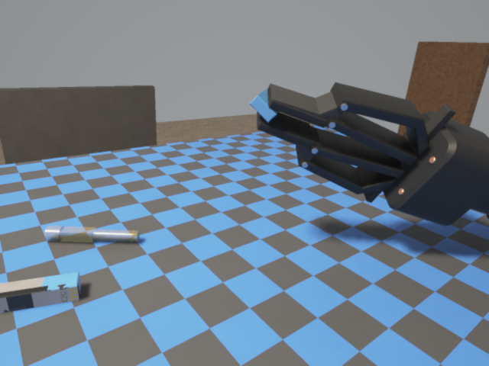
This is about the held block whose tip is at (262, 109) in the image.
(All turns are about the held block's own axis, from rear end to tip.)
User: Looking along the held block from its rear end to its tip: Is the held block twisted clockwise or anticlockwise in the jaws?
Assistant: anticlockwise
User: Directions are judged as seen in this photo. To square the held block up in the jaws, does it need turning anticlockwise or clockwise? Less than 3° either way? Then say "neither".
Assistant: anticlockwise
